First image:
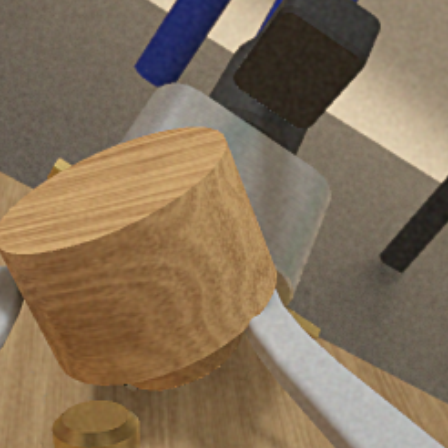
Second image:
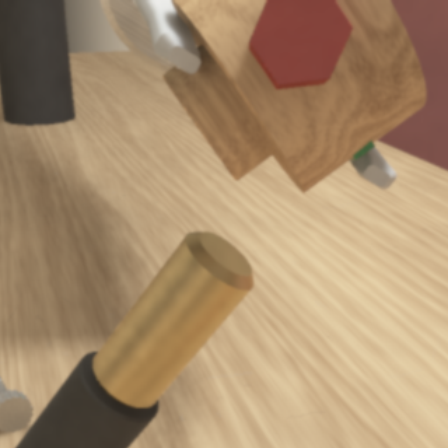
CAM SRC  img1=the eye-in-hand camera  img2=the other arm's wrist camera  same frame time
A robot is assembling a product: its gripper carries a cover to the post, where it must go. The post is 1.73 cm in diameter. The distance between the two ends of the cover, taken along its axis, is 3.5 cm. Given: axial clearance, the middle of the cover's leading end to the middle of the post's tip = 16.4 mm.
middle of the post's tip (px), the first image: (95, 415)
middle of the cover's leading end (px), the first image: (182, 349)
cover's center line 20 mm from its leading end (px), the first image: (141, 258)
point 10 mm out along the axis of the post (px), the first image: (92, 369)
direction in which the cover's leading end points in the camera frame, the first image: [0.38, 0.84, 0.39]
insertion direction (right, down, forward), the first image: [0.03, 0.95, 0.29]
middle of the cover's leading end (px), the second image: (199, 129)
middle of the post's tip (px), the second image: (226, 253)
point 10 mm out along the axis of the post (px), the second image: (256, 215)
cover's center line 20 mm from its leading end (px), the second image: (287, 61)
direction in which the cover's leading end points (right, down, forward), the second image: [-0.80, 0.56, 0.19]
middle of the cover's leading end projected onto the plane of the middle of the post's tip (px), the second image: (152, 197)
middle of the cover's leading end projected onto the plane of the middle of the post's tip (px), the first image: (184, 429)
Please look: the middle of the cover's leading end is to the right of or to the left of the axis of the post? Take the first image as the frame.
right
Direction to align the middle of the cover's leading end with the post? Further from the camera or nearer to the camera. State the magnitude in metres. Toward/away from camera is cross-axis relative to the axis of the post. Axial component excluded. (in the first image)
further, 0.007 m
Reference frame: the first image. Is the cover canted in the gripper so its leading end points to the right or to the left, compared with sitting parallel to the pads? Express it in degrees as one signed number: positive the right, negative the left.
24
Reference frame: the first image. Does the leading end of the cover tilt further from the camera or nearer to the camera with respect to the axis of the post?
further
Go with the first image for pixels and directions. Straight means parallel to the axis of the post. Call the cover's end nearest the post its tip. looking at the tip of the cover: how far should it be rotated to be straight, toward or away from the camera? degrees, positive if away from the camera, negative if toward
-7°
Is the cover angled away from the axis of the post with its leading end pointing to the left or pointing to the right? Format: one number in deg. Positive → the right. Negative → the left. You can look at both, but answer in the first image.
21
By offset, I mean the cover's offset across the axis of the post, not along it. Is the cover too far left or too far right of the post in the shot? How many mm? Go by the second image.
Left, 18 mm
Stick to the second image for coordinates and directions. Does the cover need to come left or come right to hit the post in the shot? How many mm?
Right, 18 mm
